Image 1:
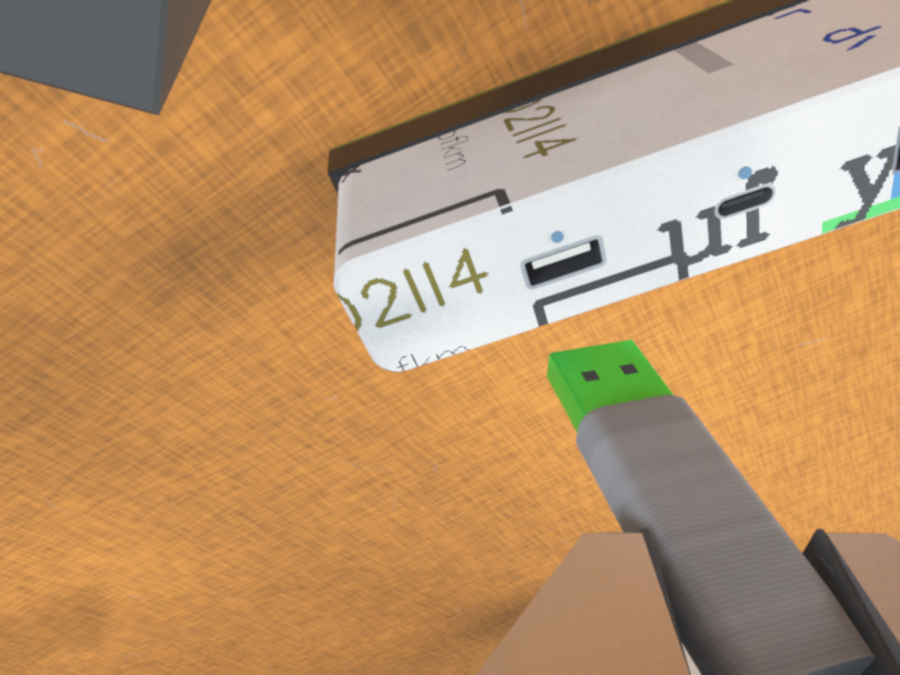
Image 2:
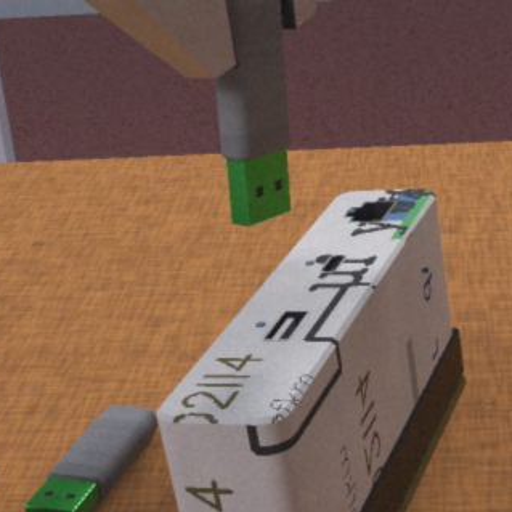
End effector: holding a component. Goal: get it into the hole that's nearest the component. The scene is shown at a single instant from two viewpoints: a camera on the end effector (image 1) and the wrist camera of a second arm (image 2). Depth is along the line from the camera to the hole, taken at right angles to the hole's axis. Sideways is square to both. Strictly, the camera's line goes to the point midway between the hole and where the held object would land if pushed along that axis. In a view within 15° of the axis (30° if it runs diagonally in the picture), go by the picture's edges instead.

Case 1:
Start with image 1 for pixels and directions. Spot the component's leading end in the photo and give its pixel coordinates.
(588, 357)
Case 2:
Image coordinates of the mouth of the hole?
(563, 262)
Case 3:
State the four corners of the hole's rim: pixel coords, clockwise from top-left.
(523, 263), (598, 238), (602, 262), (530, 286)
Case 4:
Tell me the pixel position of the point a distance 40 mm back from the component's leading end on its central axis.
(774, 646)
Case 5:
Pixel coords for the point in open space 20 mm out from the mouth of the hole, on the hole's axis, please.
(600, 338)
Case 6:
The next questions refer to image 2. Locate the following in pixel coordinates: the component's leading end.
(262, 218)
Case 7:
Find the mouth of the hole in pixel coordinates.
(286, 325)
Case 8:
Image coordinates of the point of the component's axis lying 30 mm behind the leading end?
(248, 49)
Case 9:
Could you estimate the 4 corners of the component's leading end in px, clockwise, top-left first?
(231, 224), (273, 209), (292, 211), (250, 227)
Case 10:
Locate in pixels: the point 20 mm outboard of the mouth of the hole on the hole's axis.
(269, 227)
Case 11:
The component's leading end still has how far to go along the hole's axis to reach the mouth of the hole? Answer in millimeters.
22.9 mm
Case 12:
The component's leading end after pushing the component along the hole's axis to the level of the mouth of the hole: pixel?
(282, 331)
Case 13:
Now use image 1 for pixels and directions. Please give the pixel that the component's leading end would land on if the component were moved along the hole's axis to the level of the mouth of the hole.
(548, 268)
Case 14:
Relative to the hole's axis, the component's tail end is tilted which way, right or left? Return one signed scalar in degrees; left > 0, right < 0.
-6
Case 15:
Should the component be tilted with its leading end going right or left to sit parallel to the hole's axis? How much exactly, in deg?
Right, 6°
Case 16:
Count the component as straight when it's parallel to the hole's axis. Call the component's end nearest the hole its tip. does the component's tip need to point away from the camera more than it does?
yes
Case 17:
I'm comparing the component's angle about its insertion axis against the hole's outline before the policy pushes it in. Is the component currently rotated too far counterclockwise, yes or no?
No.
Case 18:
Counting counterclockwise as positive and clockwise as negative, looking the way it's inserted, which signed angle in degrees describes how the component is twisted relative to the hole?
-18°
